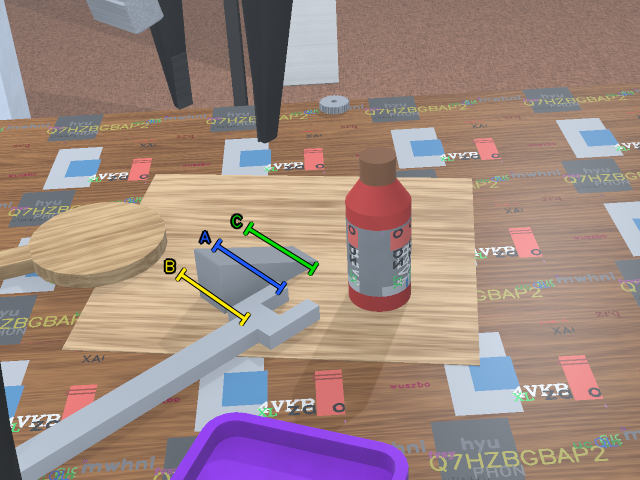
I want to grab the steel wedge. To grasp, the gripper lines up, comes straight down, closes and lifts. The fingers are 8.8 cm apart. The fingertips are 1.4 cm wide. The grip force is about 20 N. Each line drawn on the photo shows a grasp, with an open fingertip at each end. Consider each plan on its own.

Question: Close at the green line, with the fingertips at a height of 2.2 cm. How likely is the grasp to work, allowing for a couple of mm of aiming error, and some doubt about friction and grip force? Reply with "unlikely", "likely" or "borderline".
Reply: unlikely

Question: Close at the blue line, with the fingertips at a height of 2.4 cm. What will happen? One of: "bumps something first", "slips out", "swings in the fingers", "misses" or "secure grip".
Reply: secure grip
